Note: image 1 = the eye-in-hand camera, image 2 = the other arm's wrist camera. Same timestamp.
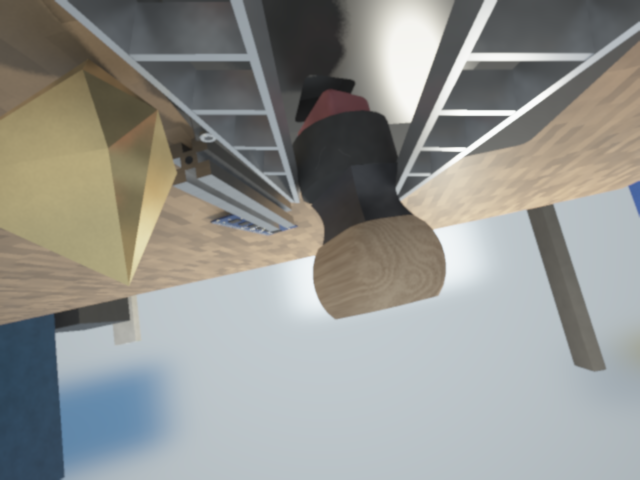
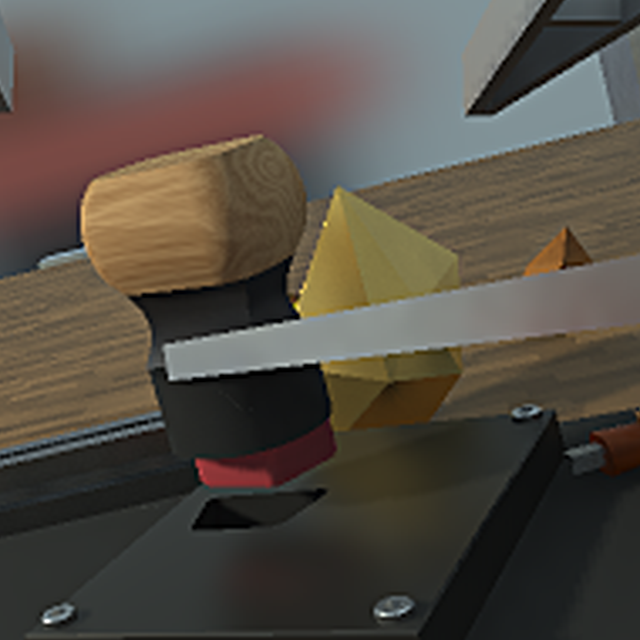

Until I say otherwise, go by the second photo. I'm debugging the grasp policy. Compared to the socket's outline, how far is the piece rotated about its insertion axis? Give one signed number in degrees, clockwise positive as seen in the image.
11°
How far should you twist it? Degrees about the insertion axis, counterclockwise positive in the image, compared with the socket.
+11
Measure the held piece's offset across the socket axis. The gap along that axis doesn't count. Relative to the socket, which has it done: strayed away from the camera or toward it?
toward
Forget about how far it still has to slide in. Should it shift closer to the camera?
No
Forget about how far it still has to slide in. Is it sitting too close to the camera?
Yes
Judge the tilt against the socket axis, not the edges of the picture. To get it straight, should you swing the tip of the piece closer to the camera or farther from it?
closer
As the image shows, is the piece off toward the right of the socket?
Yes
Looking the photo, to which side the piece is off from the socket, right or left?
Right
